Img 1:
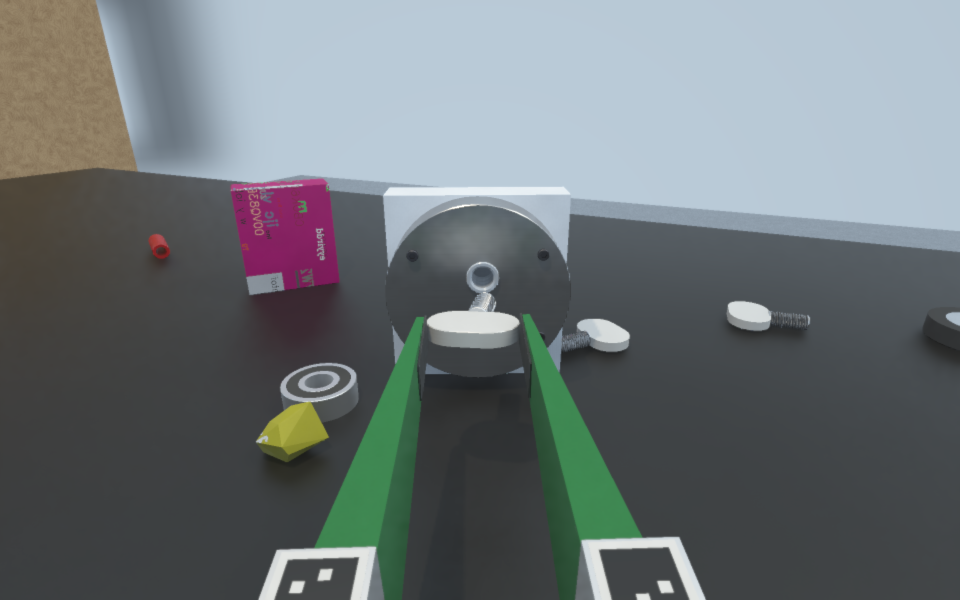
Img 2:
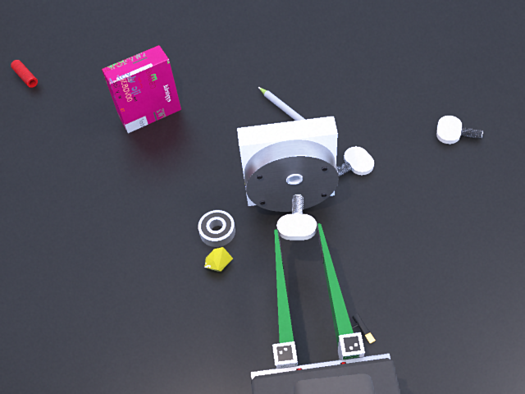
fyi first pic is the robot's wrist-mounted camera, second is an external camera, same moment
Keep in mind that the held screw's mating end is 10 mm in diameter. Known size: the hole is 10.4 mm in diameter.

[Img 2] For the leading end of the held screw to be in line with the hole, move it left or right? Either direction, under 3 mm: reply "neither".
neither

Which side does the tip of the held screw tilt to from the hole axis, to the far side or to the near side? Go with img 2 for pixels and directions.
Far side

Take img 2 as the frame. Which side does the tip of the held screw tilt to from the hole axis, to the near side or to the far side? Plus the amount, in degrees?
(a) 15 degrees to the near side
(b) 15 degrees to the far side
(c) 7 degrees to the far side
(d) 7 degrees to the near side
c
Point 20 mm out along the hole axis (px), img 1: (483, 294)
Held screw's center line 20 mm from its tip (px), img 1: (478, 316)

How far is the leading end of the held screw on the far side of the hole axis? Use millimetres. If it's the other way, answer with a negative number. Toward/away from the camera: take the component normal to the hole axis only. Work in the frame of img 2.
5.6
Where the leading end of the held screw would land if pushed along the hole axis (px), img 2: (295, 183)
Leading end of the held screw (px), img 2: (297, 197)
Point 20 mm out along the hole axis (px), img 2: (297, 197)
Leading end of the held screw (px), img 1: (485, 302)
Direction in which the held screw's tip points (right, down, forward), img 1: [0.14, -0.28, 0.95]
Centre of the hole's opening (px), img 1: (482, 278)
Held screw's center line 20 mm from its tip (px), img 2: (297, 214)
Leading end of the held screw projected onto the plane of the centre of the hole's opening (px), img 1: (484, 289)
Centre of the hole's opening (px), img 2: (294, 180)

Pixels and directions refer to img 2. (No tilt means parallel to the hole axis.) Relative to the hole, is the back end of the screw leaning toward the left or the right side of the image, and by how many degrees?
Toward the left side, 9 degrees

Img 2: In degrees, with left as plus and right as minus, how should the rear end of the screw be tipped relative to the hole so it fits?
-9°

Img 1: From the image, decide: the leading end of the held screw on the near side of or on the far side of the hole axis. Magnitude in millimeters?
5.6 mm to the far side

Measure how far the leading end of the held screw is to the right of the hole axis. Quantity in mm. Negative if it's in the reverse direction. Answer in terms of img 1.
0.3
